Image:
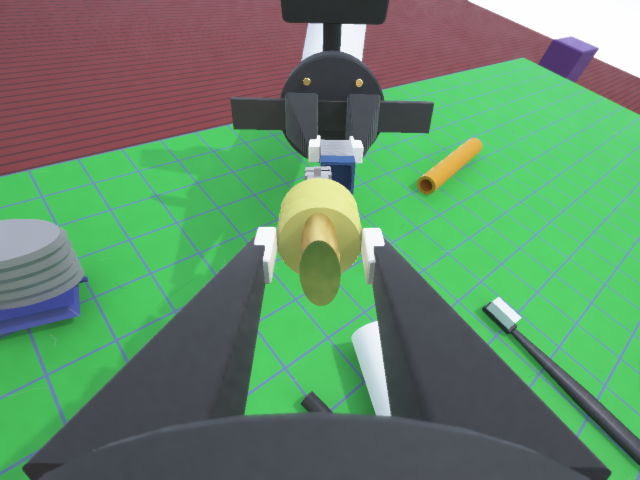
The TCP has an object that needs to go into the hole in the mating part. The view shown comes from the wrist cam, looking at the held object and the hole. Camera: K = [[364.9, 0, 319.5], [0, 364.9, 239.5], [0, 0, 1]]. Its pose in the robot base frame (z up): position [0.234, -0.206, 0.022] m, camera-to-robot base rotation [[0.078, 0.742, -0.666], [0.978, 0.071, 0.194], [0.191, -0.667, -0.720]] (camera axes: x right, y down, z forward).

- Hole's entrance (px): [337, 178]

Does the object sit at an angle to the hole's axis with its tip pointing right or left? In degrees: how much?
1° left
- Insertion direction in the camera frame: [0.00, -0.54, 0.84]

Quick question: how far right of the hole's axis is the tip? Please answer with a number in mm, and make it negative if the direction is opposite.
-8

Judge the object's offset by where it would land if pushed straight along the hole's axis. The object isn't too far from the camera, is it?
No, it isn't.

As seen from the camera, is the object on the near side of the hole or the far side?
near
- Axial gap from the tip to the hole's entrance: 2 mm

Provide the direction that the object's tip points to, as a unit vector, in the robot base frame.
[-0.96, 0.11, -0.25]

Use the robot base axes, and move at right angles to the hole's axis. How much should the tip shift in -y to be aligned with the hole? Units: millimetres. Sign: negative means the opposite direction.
-8

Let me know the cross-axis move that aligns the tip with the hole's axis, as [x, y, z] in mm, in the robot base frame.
[1.0, 8.4, 0.7]

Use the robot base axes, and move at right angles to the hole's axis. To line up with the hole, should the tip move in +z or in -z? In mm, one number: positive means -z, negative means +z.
-1
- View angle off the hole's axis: 23°
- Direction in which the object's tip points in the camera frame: [-0.01, -0.54, 0.84]
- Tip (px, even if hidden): [318, 178]

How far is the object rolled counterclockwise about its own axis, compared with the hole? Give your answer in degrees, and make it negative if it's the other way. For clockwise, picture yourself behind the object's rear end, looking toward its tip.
3
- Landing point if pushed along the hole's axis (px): [318, 176]
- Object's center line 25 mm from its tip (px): [318, 204]
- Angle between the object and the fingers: 1°
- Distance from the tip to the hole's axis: 8 mm
